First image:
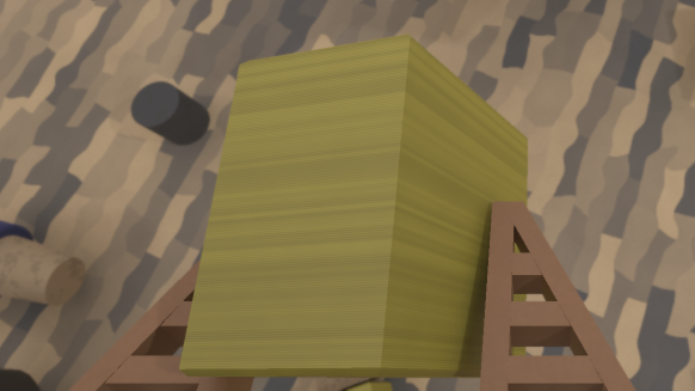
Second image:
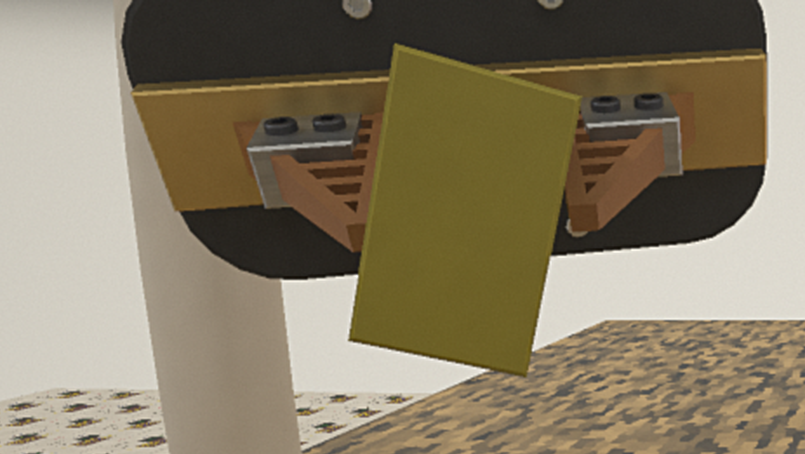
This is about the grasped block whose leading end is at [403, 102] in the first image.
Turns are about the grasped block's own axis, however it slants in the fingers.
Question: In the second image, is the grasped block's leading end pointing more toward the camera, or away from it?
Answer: toward

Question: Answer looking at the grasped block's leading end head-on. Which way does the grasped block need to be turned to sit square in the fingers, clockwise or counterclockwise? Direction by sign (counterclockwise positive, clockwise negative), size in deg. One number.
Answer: +19
